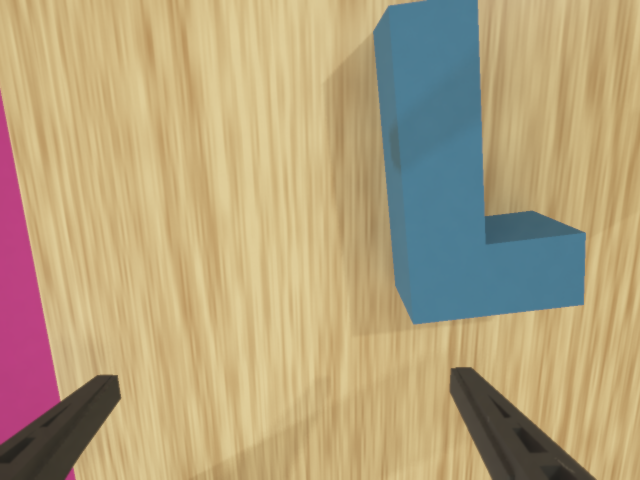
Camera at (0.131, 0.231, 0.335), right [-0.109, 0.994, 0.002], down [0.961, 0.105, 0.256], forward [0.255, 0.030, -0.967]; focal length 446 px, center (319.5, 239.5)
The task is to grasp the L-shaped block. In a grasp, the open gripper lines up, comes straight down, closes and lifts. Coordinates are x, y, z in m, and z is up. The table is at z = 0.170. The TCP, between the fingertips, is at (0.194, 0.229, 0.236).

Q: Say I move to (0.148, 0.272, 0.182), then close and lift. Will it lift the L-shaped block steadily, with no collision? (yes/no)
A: yes

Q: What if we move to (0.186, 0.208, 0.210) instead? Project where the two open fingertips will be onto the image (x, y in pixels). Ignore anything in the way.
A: (87, 305) and (359, 299)
